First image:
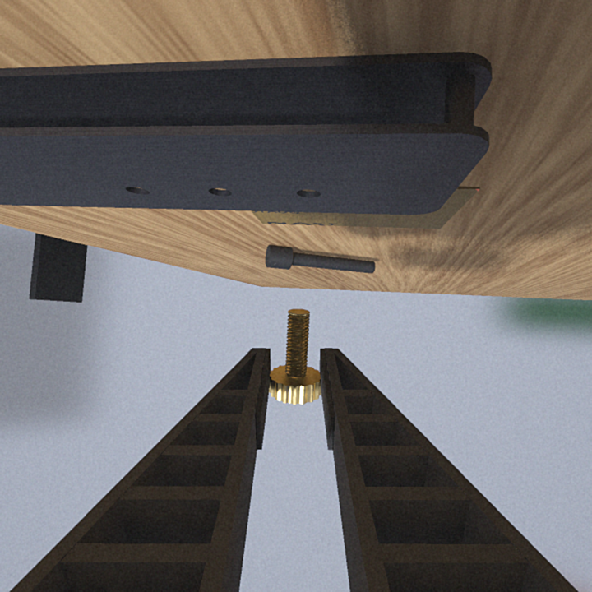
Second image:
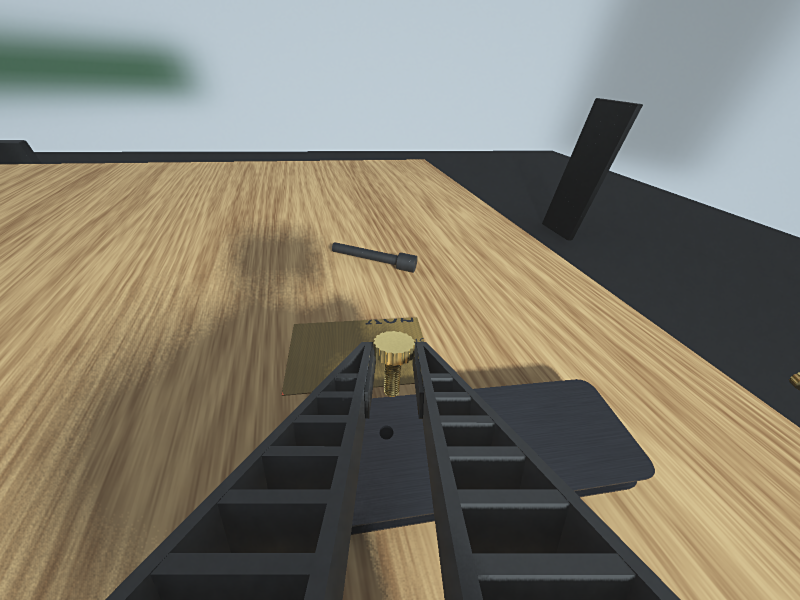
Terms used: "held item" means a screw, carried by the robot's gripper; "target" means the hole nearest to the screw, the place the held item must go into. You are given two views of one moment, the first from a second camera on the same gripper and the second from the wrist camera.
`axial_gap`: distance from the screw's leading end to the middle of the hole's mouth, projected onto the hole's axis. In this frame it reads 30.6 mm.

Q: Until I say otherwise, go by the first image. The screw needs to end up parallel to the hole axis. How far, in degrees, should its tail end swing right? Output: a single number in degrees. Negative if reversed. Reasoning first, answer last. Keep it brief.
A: Leading end at (298, 311)
20 mm back along its center line: (295, 382)
If it were straight, that would be at (294, 389)
The difference has a component of 0.9 px right
At about 3.8 px/mm, that's 0.9 / 3.8 = 0.2 mm
Its tail end leans asin(0.2 / 20) = 1° that way, so its leading end points left
Answer: -1
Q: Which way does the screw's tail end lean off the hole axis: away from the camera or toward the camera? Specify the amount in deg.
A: Away, 16 degrees
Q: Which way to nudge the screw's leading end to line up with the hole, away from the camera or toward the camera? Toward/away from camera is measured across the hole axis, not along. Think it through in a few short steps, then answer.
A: The first image: leading end at (298, 311), hole at (308, 193)
The second image: leading end at (391, 391), hole at (386, 432)
Let g be the gap along the axis, d the offset away from the first image's camera, and s the offset to the right in the first image
s ≈ -0.6 mm
In the first image it looks 29.4 mm out along the axis: 0.95 g + 0.32 d = 29.4
In the second image it looks 14.1 mm out along the axis: 0.42 g + 0.9 d - 0.08 s = 14.1
Solving: g = 30.5 mm, d = 1.4 mm
Answer: Toward
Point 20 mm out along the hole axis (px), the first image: (303, 270)
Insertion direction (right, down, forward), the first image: [0.06, -1.00, 0.05]
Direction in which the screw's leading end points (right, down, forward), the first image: [0.05, -0.97, -0.22]
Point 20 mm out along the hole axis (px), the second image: (388, 409)
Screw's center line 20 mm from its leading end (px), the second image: (393, 347)
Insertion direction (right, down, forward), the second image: [-0.06, 0.76, 0.65]
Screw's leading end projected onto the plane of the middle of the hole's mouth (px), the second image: (387, 429)
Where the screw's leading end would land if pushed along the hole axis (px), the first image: (306, 195)
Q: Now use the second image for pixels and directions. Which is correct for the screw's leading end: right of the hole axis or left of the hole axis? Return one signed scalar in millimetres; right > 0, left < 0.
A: 0.4
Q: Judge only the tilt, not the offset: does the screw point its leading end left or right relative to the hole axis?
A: Right
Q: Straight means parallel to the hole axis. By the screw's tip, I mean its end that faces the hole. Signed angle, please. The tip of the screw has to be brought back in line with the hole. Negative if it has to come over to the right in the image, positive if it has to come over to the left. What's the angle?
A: 2°
